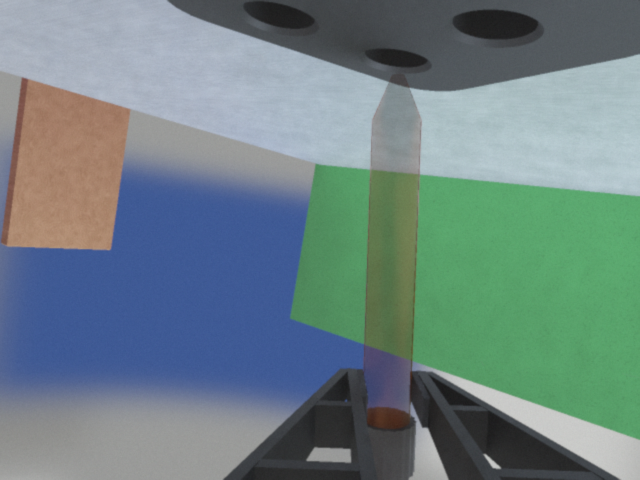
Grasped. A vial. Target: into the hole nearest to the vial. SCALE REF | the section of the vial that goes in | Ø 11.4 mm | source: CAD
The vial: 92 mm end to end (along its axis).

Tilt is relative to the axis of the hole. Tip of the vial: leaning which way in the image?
Left
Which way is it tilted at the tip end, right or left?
left
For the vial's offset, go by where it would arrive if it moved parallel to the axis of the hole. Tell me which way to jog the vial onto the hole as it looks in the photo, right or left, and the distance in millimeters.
Left, 1 millimeter
